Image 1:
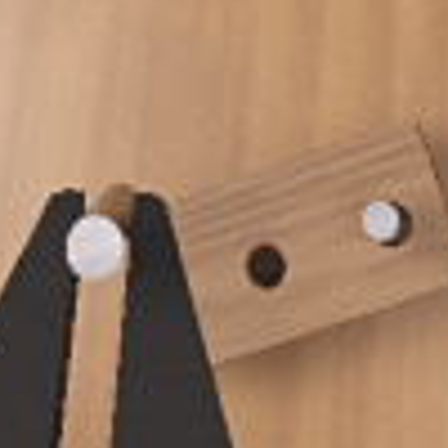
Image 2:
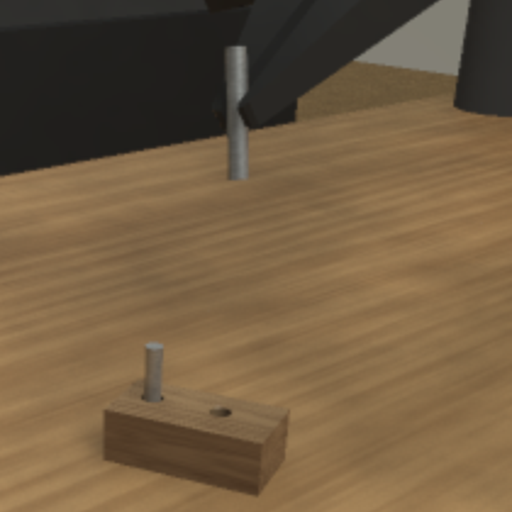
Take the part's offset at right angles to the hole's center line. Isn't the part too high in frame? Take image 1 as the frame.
Yes
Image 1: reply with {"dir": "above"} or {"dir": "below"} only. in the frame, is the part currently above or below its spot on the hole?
{"dir": "above"}
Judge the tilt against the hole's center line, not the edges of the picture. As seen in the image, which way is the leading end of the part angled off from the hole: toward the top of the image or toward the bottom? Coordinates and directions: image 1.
top
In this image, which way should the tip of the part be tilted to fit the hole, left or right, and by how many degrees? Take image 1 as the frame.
Right, 12.6 degrees
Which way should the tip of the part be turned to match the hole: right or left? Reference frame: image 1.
Right
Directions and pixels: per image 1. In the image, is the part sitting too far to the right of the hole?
No
